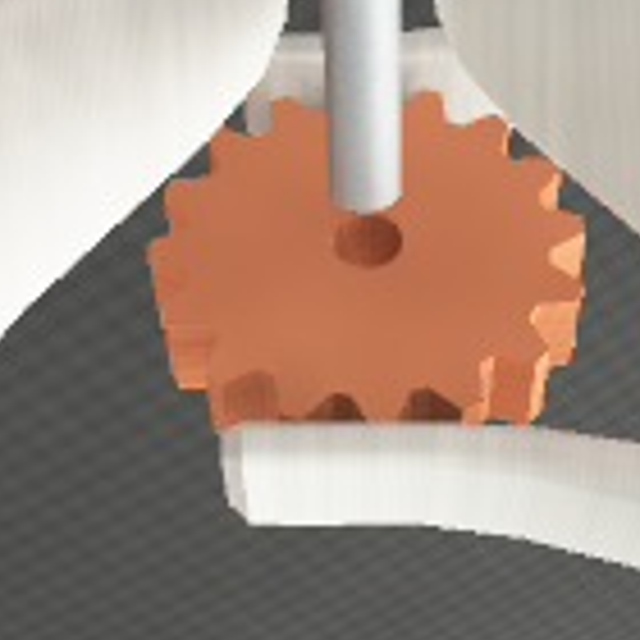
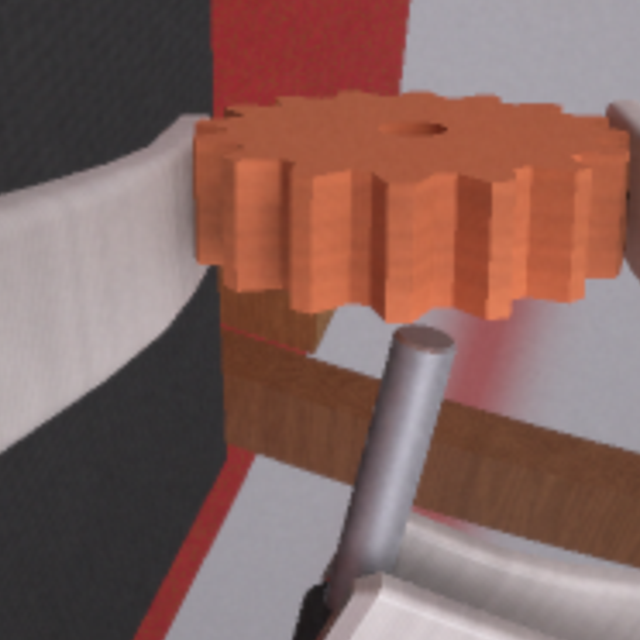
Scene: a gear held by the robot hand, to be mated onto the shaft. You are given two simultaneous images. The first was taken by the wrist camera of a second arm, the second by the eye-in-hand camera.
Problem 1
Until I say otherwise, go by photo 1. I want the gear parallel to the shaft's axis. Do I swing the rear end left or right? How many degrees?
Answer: 0 deg

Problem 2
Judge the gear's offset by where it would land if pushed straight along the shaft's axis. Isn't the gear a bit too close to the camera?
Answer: No

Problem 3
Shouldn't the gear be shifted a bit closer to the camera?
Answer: Yes

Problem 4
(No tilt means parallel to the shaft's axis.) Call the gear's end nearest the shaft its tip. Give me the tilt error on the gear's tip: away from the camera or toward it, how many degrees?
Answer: Toward the camera, 12°

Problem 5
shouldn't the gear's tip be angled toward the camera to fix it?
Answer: no

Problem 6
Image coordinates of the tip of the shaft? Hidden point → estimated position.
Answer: (364, 192)

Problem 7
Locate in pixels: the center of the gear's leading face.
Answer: (367, 240)

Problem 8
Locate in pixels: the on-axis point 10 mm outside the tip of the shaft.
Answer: (366, 269)

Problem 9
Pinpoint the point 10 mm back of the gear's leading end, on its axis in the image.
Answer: (368, 296)

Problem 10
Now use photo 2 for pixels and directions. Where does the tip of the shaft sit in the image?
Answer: (426, 336)

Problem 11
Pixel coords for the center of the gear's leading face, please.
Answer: (410, 244)

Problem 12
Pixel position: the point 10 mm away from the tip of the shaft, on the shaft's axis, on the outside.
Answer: (448, 249)

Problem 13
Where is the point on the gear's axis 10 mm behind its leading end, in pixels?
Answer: (412, 149)

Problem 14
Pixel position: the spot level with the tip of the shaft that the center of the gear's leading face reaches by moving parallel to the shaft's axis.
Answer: (388, 328)

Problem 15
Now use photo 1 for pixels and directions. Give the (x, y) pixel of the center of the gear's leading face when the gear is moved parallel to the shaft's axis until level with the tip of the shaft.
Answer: (366, 166)
